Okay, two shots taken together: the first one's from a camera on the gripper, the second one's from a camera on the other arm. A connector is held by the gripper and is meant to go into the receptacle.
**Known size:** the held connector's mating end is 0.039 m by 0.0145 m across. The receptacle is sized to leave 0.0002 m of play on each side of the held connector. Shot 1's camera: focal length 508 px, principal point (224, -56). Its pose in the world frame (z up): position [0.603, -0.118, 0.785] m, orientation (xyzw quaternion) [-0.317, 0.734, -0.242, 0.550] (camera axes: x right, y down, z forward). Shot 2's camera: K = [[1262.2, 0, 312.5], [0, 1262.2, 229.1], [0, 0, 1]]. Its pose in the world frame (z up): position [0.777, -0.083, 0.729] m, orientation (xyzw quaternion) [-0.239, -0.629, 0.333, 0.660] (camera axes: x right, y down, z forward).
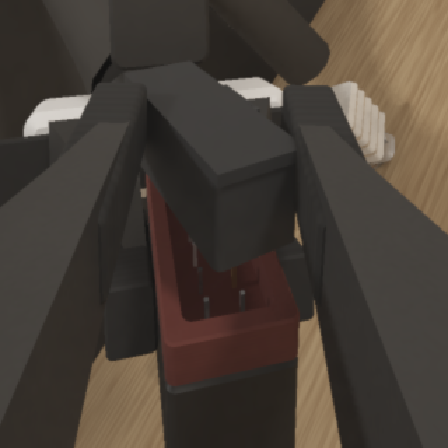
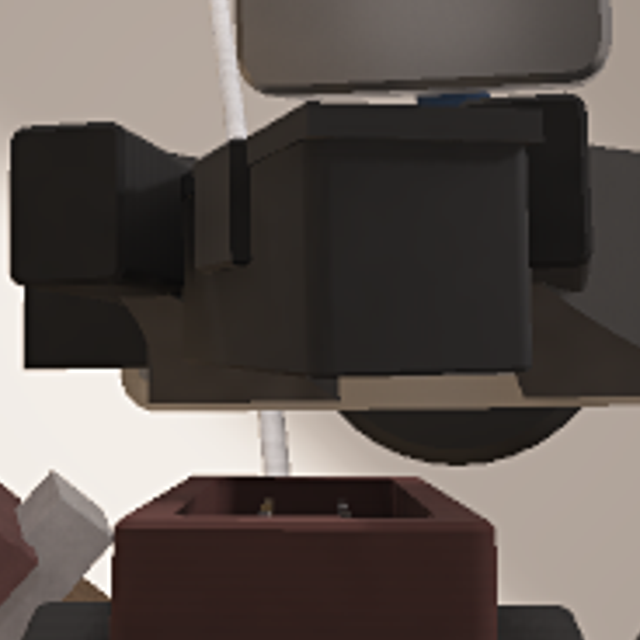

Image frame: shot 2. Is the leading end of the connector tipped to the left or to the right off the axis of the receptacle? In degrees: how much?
right, 1°
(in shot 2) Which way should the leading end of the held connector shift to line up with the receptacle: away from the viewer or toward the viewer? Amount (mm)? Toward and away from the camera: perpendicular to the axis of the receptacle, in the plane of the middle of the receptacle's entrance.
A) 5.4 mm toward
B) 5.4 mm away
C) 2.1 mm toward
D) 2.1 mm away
C
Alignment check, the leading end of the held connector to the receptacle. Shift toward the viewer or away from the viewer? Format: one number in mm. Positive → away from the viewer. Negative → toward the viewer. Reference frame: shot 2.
-2.1
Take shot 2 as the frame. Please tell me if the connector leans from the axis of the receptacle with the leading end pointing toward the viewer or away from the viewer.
away
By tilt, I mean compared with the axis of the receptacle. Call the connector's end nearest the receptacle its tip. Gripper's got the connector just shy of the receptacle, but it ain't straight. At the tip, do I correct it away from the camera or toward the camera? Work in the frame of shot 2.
Toward
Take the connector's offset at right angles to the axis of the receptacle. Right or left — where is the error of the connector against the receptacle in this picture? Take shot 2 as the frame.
Right
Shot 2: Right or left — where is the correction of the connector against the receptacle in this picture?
Left
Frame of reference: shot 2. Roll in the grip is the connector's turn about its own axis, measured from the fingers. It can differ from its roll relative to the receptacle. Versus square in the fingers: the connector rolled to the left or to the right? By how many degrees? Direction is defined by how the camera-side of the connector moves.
right, 28°
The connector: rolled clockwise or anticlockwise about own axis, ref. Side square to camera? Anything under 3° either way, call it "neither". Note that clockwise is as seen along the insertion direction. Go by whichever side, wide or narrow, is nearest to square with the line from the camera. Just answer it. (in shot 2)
anticlockwise
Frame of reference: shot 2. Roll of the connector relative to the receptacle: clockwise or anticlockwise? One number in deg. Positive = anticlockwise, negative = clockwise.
+17
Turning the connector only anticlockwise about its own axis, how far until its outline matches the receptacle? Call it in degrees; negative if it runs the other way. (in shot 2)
-17
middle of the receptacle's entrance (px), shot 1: (207, 221)
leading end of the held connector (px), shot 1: (200, 187)
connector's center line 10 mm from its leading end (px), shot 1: (200, 135)
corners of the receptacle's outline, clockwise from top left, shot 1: (158, 162), (223, 154), (277, 304), (182, 323)
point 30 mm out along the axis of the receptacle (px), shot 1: (206, 74)
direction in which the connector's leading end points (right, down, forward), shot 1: [-0.01, 0.99, 0.13]
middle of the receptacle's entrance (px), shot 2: (305, 493)
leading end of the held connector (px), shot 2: (328, 366)
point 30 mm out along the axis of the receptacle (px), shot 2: (308, 80)
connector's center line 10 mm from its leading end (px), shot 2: (326, 230)
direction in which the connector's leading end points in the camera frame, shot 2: [0.02, 1.00, -0.07]
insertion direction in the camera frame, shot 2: [-0.01, 0.99, -0.14]
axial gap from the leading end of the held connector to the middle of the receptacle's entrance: 9.0 mm
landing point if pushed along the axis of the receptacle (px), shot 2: (328, 491)
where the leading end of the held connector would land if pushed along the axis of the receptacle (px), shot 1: (200, 230)
